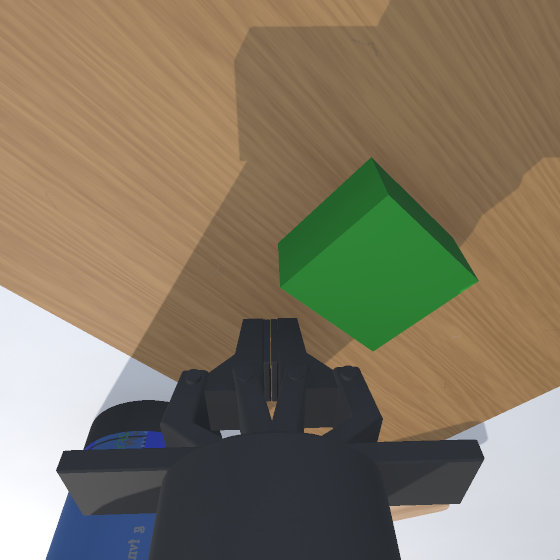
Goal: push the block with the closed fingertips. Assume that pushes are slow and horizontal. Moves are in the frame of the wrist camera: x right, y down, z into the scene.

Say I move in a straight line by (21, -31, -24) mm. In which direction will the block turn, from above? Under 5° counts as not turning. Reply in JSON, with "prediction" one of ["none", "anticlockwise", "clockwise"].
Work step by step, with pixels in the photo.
The push goes from (270, 338) to (338, 243).
In the photo, it goes mostly up.
The center of mass is at (372, 260).
The push's line passes left of the center of mass.
Pushing up, left of the center of mass, turns it clockwise.
Answer: {"prediction": "clockwise"}
